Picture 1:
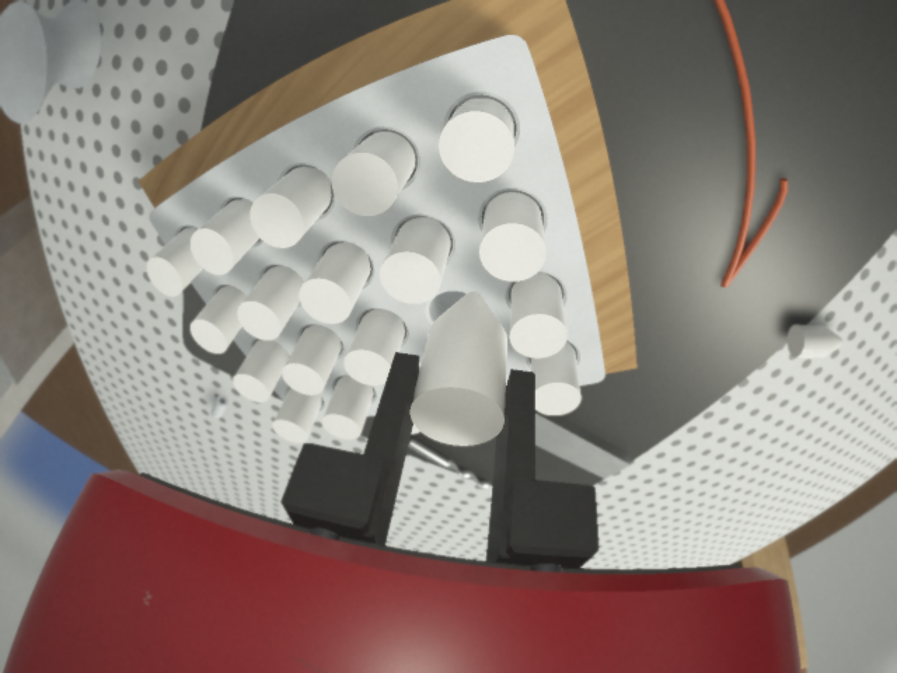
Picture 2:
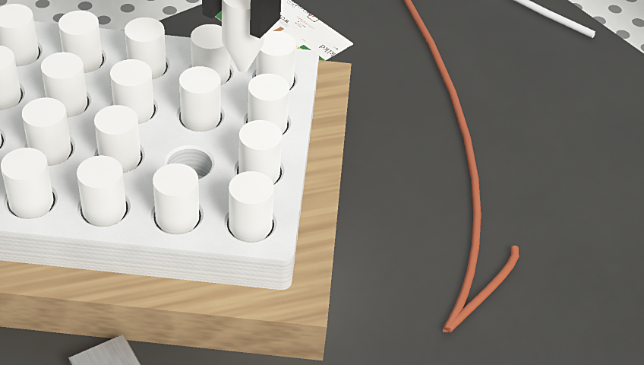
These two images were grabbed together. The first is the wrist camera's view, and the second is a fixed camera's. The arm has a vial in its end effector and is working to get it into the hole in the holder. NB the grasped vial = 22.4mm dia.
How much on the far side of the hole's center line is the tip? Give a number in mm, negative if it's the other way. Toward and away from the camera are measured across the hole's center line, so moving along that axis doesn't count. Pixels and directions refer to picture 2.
29
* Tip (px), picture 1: (473, 298)
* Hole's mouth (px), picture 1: (454, 314)
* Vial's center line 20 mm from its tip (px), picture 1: (467, 340)
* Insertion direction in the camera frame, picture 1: [0.13, -0.65, 0.74]
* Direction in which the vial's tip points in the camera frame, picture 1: [0.13, -0.66, 0.74]
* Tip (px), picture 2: (242, 68)
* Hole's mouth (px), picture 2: (189, 162)
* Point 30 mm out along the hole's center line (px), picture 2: (188, 122)
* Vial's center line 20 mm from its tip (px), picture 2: (243, 39)
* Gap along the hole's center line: 41 mm
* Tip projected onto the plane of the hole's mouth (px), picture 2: (241, 124)
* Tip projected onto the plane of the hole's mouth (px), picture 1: (481, 238)
